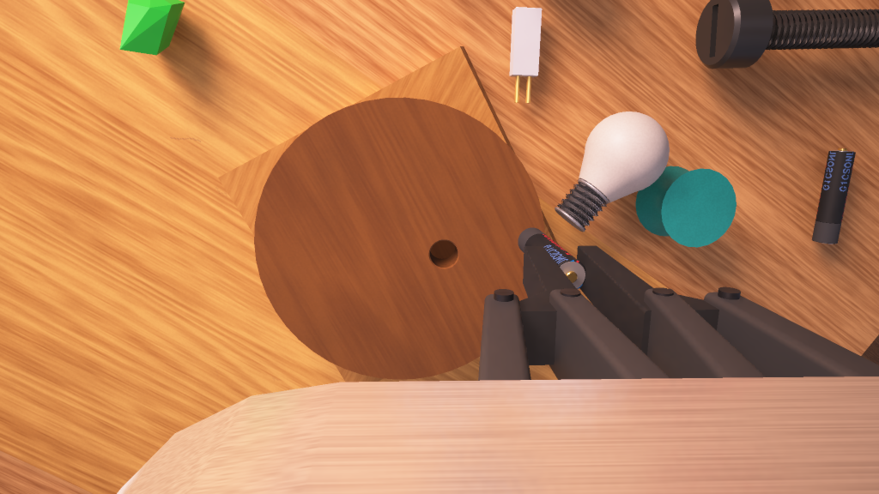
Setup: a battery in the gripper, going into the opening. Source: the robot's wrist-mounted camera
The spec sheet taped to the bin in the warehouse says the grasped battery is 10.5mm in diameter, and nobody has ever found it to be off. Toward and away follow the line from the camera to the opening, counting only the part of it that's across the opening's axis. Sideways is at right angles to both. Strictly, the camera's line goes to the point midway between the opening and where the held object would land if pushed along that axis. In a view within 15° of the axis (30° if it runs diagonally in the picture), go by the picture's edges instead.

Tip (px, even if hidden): (531, 240)
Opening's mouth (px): (444, 254)
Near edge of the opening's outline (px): (437, 242)
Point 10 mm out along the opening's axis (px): (445, 260)
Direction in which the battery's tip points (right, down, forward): [-0.11, -0.26, 0.96]
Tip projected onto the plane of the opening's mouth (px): (526, 235)

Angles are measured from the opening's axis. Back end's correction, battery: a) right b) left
b

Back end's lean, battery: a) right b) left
a

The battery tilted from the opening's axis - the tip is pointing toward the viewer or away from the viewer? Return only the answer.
Toward
